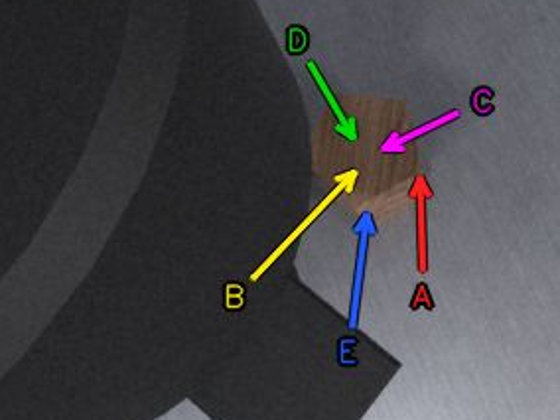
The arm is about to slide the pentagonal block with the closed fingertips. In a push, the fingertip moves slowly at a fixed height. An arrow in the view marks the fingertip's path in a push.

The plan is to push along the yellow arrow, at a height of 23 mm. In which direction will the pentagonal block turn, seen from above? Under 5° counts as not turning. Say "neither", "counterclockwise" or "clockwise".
neither
